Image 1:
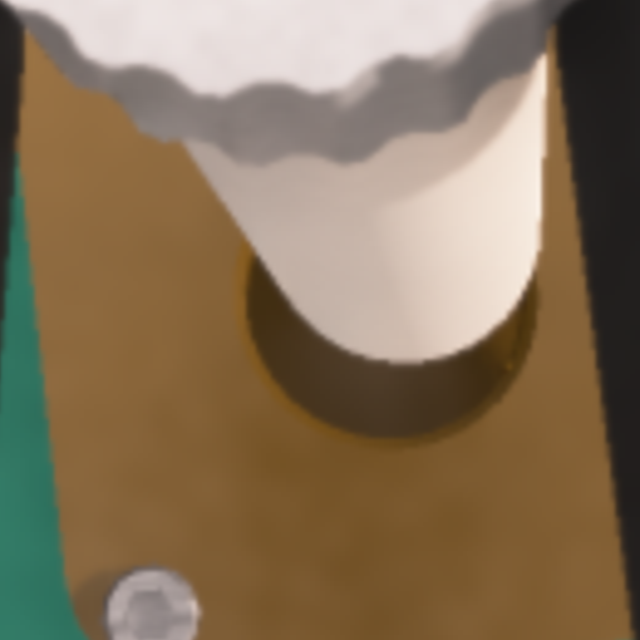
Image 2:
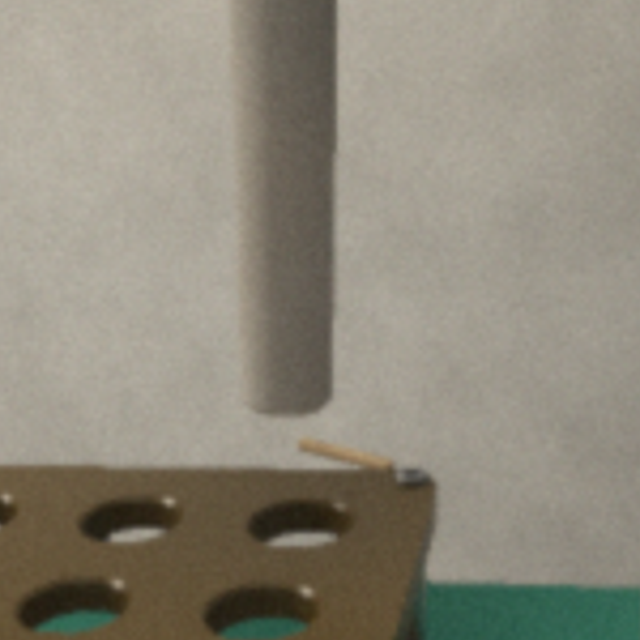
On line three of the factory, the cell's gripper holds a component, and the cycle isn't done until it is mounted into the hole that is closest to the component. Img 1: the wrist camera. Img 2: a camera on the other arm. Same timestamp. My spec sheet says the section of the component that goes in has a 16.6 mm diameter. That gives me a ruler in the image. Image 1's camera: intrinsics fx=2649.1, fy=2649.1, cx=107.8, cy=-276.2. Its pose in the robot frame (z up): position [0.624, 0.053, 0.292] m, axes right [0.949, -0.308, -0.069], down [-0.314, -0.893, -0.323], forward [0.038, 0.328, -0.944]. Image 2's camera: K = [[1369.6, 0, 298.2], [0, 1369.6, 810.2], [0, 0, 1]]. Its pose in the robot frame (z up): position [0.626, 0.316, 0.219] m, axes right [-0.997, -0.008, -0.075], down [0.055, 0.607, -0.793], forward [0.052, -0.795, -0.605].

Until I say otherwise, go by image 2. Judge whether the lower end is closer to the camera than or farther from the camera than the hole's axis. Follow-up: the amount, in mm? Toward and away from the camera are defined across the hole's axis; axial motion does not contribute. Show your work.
Lower end at (286, 400), hole at (300, 521)
Gap along the axis ≈ 24.6 mm
Pushed straight in, it lands at (297, 524)
Its miss has a component of 2.2 px closer to the camera
Scale that way ≈ 2.27 px/mm
Offset = 2.2 / 2.27 = 1.0 mm
Answer: Closer, 1.0 mm
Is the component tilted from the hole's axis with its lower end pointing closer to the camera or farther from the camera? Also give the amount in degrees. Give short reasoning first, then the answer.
If it were straight, the component would be seen about 69° from end-on
It's seen about 68° from end-on
Its tail end leans 69 - 68 = 1° closer to the camera, so its lower end points farther from the camera
Answer: Farther, 1°
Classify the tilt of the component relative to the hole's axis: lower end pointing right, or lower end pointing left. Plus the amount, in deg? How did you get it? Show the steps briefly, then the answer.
Lower end at (286, 400)
50 mm back along its center line: (284, 95)
If it were straight, that would be at (261, 95)
The difference has a component of 22.3 px right
At about 6.29 px/mm, that's 22.3 / 6.29 = 3.5 mm
Its tail end leans asin(3.5 / 50) = 4° that way, so its lower end points left
Answer: Left, 4°
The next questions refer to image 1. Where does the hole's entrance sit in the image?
(385, 292)
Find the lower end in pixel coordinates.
(402, 224)
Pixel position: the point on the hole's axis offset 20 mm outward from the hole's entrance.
(394, 254)
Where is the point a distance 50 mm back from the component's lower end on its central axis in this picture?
(353, 54)
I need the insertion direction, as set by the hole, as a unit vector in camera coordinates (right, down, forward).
[0.07, 0.32, 0.94]
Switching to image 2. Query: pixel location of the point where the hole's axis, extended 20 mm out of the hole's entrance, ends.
(292, 422)
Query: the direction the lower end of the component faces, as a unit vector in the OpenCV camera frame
[0.00, 0.78, 0.63]
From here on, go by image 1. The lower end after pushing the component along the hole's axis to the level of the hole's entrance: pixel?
(389, 275)
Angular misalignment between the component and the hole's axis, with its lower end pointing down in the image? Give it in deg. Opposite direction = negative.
0
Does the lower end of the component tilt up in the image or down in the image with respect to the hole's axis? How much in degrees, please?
0°
